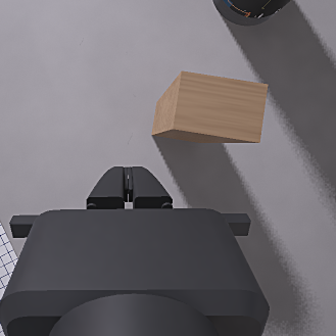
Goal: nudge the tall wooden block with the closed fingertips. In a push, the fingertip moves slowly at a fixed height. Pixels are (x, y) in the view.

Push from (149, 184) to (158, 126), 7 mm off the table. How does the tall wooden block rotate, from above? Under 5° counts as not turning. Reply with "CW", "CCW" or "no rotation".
CW
